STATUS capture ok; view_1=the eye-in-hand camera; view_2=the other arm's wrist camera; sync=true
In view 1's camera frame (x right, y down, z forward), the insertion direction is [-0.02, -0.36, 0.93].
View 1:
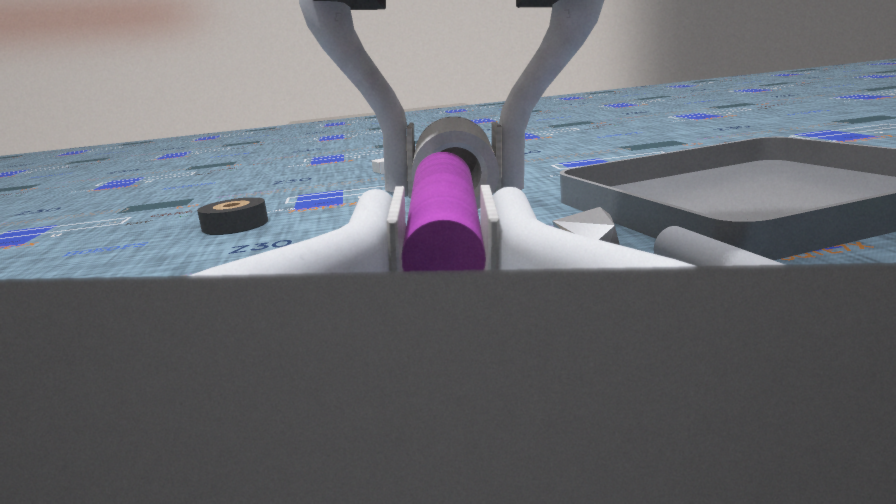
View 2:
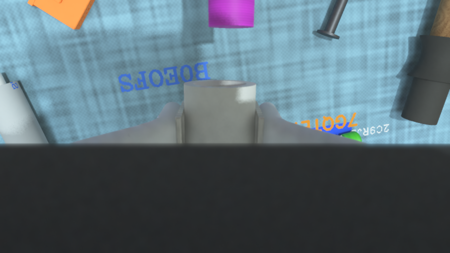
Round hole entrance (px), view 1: [455, 174]
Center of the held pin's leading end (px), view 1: [443, 180]
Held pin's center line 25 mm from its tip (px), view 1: [443, 211]
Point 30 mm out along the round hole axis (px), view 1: [458, 207]
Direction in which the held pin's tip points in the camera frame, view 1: [-0.01, -0.36, 0.93]
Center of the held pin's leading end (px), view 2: [231, 26]
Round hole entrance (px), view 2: [219, 83]
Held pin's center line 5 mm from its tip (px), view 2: [231, 9]
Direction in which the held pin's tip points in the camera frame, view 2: [-0.01, 0.97, 0.24]
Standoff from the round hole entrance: 17.3 mm
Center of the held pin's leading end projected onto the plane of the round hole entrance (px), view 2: [230, 84]
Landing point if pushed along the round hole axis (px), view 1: [442, 163]
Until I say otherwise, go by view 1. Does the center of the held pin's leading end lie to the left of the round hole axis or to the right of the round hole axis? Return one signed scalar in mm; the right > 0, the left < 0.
-3.4
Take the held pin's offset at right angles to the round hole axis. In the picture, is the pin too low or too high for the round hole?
It's too high in the picture.
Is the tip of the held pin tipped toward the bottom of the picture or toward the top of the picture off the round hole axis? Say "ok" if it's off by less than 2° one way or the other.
ok
